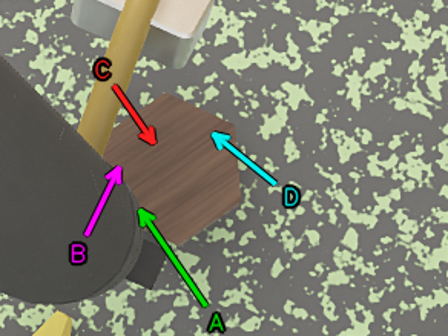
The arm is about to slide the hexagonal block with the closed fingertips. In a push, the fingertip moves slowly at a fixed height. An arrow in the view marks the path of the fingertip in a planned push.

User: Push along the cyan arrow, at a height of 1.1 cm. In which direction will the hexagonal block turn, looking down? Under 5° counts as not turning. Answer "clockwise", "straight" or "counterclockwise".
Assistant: counterclockwise
